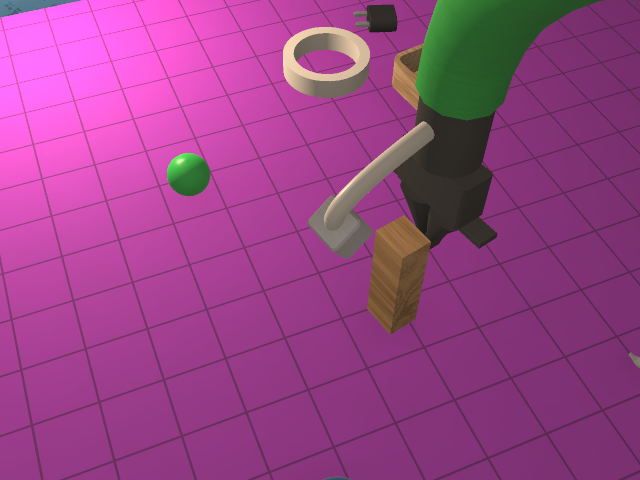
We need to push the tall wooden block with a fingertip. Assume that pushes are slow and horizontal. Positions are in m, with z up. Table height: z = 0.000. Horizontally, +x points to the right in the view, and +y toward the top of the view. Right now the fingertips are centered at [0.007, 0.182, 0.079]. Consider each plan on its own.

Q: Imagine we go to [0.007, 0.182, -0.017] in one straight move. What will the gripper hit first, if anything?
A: The tall wooden block

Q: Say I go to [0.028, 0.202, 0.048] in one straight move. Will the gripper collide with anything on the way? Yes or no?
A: No

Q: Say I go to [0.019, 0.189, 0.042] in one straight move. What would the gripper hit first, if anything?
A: Nothing
